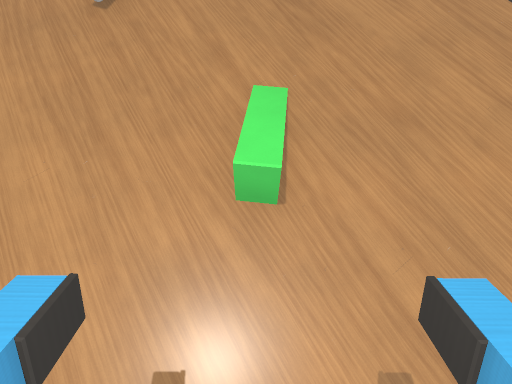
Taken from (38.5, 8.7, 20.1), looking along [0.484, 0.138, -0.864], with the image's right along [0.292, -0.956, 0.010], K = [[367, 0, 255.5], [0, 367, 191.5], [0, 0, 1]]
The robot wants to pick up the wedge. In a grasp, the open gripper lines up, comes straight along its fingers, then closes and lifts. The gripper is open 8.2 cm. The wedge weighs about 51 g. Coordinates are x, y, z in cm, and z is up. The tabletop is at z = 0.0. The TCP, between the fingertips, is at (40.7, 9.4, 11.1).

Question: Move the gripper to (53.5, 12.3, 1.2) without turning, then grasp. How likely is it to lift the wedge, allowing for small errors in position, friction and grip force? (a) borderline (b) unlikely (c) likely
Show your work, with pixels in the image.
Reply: Open fingertips: (204, 133) and (329, 134)
Their height above the table: 1.2 cm
Way in: clear.
The fingers overlap it by 5.2 cm from their tips.
Width at the pads: 2.6 cm
Once gripped, the pads press on it head-on.
Weight: about 51 g
Center of mass: (262, 144)
The pads can hold that.
Answer: c

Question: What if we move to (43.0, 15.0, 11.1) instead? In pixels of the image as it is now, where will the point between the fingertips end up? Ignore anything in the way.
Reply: (93, 165)

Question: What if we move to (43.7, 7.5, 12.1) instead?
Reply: (360, 193)

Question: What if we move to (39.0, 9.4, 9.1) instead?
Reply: (233, 377)

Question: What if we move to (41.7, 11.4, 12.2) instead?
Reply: (180, 219)
